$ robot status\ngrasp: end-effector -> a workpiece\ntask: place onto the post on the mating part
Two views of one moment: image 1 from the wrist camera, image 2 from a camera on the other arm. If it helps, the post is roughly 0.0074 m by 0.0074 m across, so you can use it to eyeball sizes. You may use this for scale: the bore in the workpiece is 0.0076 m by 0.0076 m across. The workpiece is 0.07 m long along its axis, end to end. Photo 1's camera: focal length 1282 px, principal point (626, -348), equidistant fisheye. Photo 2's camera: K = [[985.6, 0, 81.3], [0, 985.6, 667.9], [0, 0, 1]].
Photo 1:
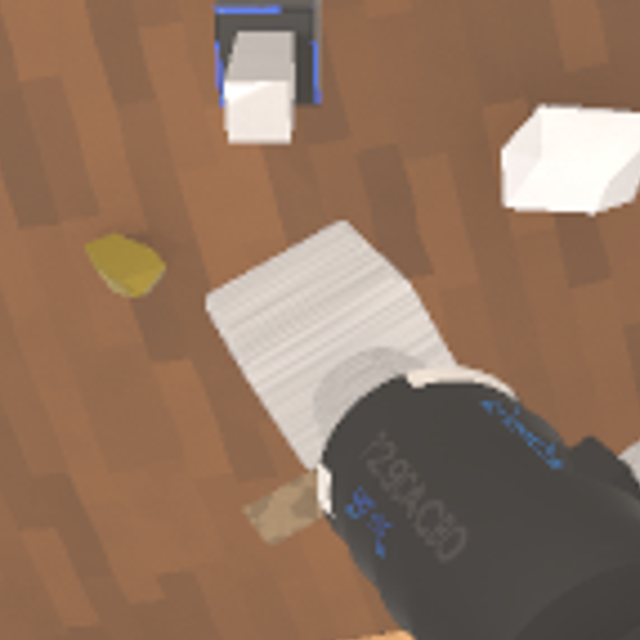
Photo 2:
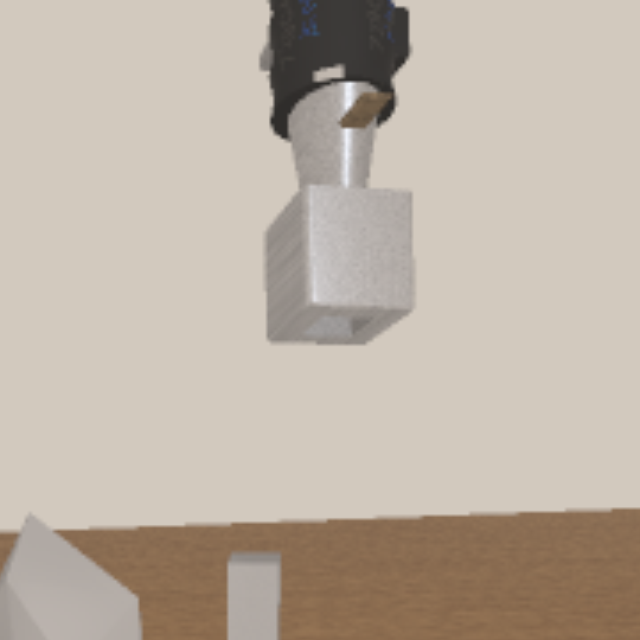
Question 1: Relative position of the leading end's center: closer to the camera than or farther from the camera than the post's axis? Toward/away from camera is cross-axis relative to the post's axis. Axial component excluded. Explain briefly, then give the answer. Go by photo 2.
Photo 2: leading end at (337, 326), post at (254, 558)
Photo 1: leading end at (311, 322), post at (257, 112)
Let g be the gap along the axis, d the offset away from photo 2's camera, and s the offset to the right in photo 2
s ≈ 11.0 mm
In photo 2 it looks 32.3 mm out along the axis: 0.98 g + 0.2 d - 0.01 s = 32.3
In photo 1 it looks 7.8 mm across the axis (right is positive): 0.97 d + 0.23 s = 7.8
Solving: g = 32.0 mm, d = 5.4 mm
So: Farther

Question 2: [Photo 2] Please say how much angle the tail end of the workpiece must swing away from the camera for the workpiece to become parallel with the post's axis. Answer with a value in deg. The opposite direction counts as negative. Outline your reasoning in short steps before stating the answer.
If it were straight, the workpiece would be seen about 91° from end-on
It's seen about 108° from end-on
Its tail end leans 108 - 91 = 17° farther from the camera, so its leading end points closer to the camera
So: -17

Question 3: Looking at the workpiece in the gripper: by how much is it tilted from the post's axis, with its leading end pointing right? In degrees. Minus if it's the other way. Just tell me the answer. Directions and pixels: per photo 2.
3

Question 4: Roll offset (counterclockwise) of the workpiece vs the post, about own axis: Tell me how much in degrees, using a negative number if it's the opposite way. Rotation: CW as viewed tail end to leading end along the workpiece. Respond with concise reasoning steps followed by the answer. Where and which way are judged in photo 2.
Across its leading end, its midline runs from (284, 325) to (389, 328)
Matched to the post, that would run from (280, 332) to (396, 320)
So it's rolled about 23° counterclockwise
So: 23

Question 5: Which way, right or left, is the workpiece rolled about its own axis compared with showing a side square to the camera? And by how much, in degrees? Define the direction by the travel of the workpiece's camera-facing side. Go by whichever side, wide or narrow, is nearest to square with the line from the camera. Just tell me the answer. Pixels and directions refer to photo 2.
Right, 25°
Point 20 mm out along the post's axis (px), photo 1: (248, 173)
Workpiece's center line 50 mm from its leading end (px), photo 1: (555, 608)
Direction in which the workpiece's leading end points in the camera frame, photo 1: [-0.50, 0.09, 0.86]
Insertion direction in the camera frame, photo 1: [-0.23, 0.04, 0.97]
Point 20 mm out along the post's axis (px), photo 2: (255, 419)
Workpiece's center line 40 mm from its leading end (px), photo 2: (330, 40)
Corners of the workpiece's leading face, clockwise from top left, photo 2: (264, 343), (306, 304), (417, 308), (364, 346)
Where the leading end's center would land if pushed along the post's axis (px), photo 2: (330, 551)
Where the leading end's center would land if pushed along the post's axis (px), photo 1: (312, 199)
